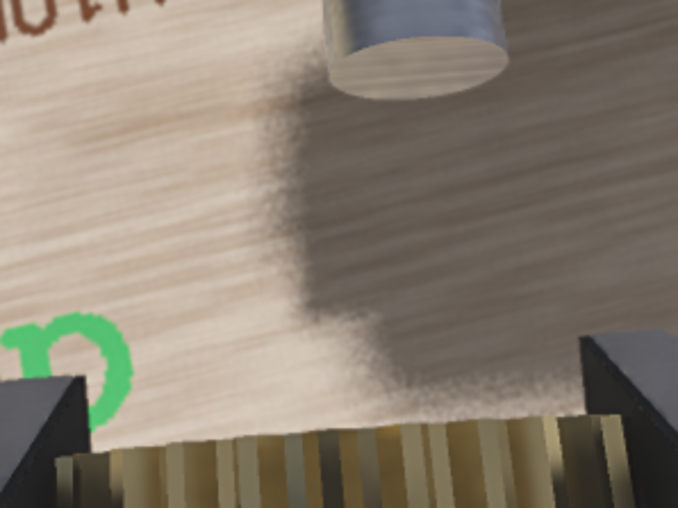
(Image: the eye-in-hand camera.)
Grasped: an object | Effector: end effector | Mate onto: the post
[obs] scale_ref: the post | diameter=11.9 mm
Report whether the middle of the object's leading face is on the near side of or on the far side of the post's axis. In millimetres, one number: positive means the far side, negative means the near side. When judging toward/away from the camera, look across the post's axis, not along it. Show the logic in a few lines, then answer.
Leading end at [338, 440], post at [418, 69]
Gap along the axis ≈ 21.9 mm
Pushed straight on, it lands at [312, 120]
Its miss has a component of 40.2 px to the far side
Scale that way ≈ 4.67 px/mm
Offset = 40.2 / 4.67 = 8.6 mm
Answer: 8.6

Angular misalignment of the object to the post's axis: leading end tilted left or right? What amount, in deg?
0°

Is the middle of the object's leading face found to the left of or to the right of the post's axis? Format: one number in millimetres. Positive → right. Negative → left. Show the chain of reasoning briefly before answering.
Leading end at [338, 440], post at [418, 69]
Gap along the axis ≈ 21.9 mm
Pushed straight on, it lands at [312, 120]
Its miss has a component of 110.1 px left
Scale that way ≈ 14.43 px/mm
Offset = 110.1 / 14.43 = 7.6 mm
Answer: -7.6

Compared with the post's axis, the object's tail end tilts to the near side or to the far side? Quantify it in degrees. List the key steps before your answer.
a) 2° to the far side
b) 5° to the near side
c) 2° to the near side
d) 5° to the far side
If it were straight, the object would be seen about 86° from end-on
It's seen about 88° from end-on
Its tail end leans 88 - 86 = 2° to the far side, so its leading end points to the near side
Answer: a

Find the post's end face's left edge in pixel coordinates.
[329, 78]

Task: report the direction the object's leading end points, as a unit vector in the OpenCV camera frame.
[-0.07, -0.92, 0.38]
